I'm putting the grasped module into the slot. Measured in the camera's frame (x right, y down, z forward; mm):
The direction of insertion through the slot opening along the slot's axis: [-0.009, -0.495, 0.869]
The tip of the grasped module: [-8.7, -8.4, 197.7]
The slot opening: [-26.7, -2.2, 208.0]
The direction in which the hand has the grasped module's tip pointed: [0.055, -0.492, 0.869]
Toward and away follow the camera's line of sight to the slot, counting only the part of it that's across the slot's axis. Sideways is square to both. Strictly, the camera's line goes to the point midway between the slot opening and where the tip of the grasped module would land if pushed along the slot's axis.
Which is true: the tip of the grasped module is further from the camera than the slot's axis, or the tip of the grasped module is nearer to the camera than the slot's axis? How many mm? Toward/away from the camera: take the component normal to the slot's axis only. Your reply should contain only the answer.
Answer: Nearer, 13 mm
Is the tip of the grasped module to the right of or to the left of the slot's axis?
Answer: Right
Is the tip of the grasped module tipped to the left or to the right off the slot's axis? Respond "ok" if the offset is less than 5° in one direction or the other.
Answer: ok
